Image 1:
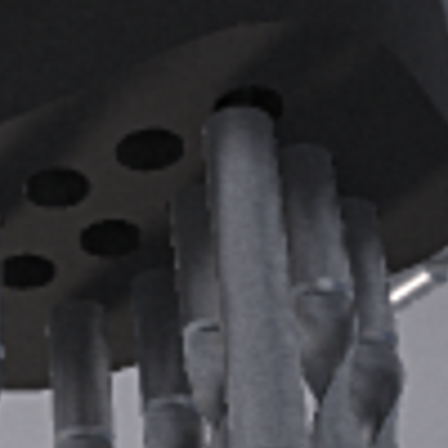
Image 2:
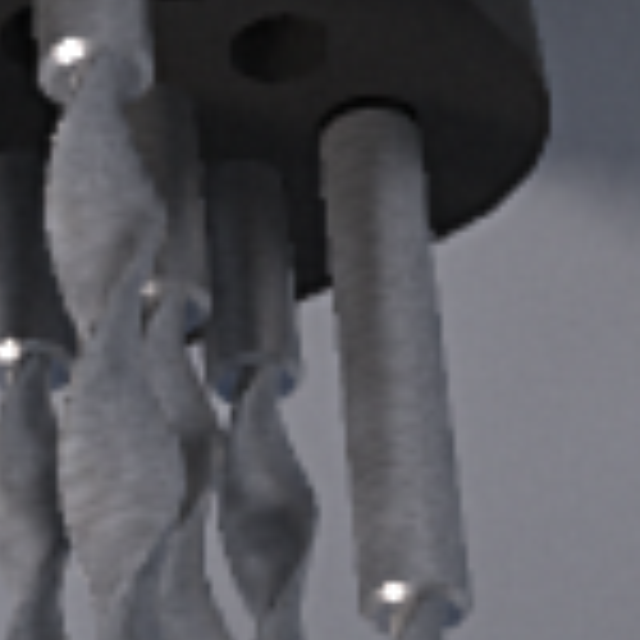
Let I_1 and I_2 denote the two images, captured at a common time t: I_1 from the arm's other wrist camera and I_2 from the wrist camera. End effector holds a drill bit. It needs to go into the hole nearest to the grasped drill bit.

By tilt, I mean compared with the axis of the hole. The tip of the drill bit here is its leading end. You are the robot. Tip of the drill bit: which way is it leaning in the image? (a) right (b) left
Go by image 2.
a
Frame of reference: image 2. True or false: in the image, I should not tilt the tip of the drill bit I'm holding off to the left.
False
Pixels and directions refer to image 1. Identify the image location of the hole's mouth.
[248, 109]
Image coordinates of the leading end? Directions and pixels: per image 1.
[236, 122]
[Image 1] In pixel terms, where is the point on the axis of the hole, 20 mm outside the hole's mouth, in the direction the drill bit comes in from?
[277, 323]
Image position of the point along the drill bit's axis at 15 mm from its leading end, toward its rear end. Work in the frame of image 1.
[253, 284]
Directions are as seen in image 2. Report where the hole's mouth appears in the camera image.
[367, 127]
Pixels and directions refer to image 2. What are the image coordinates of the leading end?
[369, 133]
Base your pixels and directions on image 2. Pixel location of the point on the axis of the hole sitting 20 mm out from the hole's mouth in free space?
[409, 430]
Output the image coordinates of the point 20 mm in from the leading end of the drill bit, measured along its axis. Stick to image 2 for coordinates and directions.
[399, 437]
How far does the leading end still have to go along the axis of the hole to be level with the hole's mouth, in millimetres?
1.2 mm
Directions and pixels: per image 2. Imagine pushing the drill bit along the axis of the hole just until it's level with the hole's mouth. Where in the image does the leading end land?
[366, 116]
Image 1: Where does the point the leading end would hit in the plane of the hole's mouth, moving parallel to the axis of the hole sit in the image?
[235, 110]
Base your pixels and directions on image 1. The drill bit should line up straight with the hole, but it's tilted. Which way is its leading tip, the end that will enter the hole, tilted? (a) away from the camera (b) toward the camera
b
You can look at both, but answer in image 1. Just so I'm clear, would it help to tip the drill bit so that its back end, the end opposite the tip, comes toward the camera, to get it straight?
Yes
